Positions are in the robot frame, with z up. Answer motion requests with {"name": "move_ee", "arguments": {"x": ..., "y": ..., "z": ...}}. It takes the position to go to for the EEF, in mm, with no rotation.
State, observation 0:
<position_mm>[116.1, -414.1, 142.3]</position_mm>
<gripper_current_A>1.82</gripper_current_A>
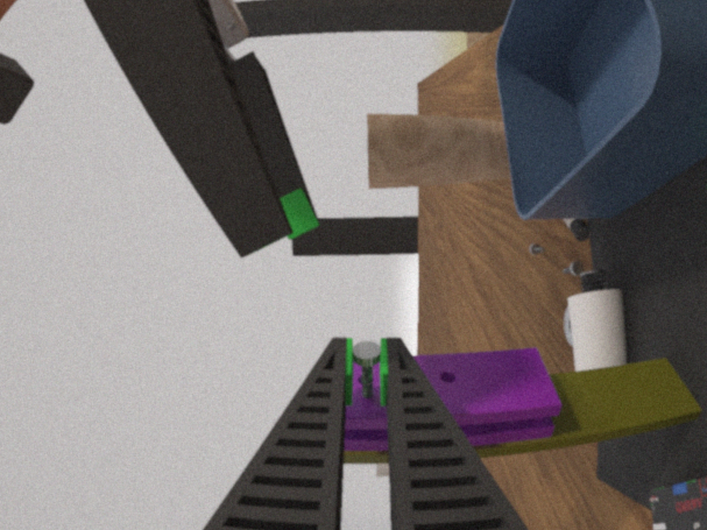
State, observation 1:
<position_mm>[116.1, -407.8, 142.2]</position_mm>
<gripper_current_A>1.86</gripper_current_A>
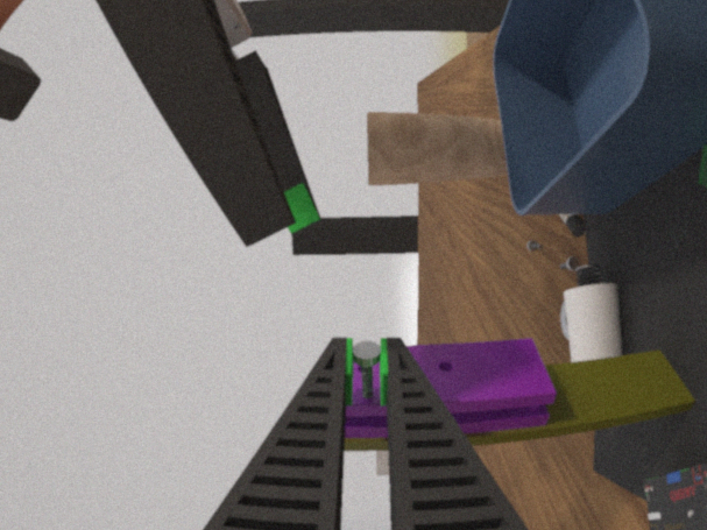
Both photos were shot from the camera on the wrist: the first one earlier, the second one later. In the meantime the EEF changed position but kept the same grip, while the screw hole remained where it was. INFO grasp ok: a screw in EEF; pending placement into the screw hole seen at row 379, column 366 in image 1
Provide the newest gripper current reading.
1.86 A
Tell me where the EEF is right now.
[116.1, -407.8, 142.2]
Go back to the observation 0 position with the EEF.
{"name": "move_ee", "arguments": {"x": 116.1, "y": -414.1, "z": 142.3}}
